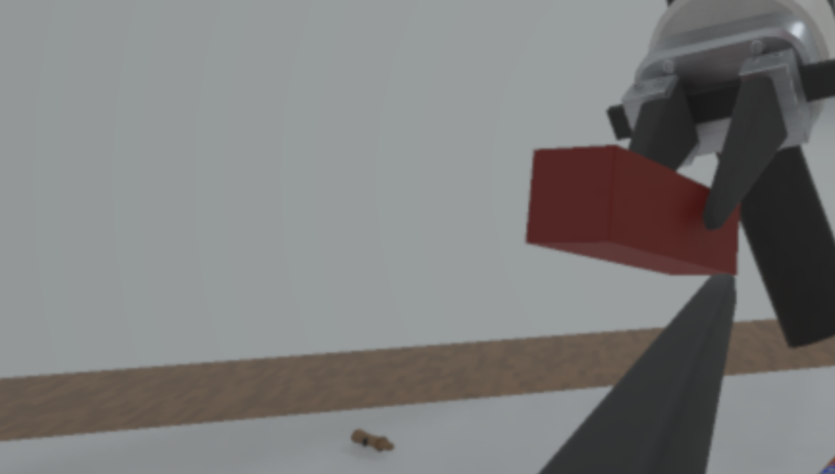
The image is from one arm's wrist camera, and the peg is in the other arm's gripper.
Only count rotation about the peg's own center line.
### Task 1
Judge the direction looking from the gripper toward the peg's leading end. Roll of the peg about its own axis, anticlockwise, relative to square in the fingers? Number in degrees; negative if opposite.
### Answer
9
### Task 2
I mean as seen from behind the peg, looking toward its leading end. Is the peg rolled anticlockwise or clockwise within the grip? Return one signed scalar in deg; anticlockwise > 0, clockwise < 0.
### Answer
9
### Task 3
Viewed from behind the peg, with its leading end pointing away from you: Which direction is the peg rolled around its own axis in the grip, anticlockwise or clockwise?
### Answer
anticlockwise
